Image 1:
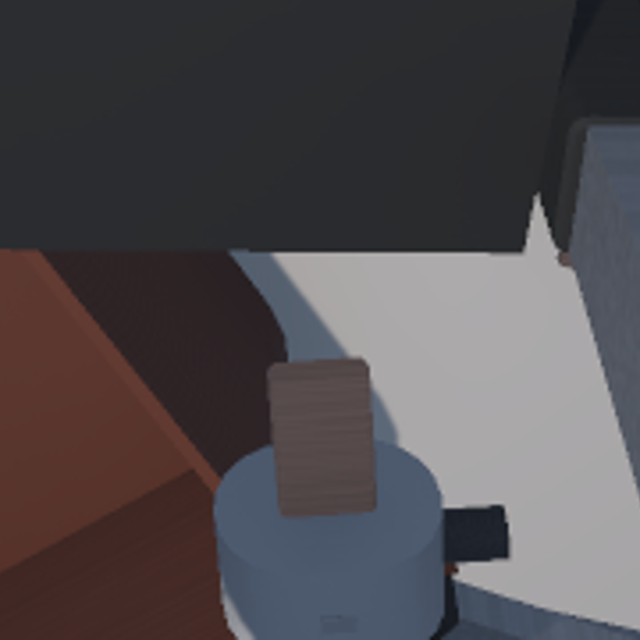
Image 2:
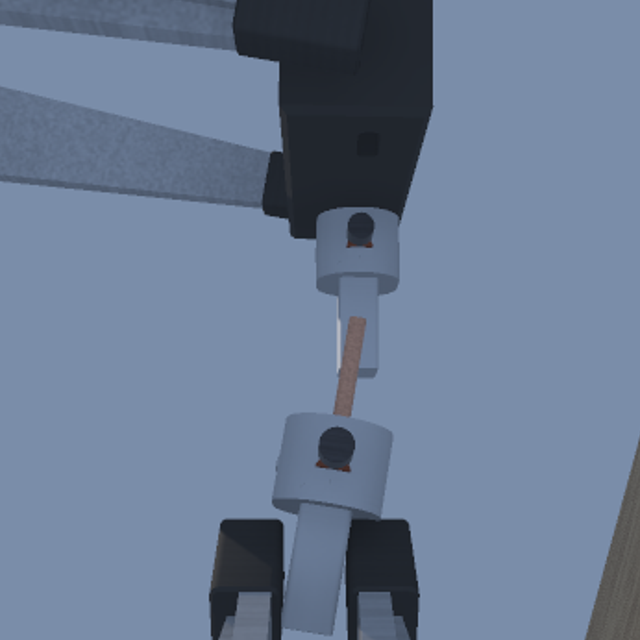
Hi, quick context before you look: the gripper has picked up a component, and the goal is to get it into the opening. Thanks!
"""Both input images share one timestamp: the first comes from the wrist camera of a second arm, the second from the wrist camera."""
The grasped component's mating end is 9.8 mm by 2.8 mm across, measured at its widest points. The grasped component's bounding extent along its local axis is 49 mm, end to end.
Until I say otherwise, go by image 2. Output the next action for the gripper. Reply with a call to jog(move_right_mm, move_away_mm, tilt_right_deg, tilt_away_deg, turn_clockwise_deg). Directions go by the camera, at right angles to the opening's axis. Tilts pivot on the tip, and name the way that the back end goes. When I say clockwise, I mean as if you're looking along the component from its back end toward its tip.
jog(1.9, 0.1, 9, 7, 0)
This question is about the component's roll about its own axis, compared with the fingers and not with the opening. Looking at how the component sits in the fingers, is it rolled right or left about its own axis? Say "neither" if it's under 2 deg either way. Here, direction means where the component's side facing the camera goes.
neither
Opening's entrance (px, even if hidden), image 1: (343, 131)
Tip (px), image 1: (318, 369)
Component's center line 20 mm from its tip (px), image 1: (328, 520)
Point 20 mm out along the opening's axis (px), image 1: (325, 282)
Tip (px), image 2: (356, 325)
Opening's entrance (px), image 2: (368, 144)
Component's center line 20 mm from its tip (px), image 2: (336, 445)
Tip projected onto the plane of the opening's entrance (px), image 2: (356, 144)
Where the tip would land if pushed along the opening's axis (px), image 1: (345, 148)
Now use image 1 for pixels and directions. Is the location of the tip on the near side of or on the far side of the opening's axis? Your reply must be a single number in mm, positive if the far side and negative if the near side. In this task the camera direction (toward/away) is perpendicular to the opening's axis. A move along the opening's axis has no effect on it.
-1.9
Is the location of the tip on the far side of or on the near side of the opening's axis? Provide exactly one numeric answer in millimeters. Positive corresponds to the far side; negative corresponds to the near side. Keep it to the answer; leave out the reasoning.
-1.9
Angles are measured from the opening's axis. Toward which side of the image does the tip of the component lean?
Left
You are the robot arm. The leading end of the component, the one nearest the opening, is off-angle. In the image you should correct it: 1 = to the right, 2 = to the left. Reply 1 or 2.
1
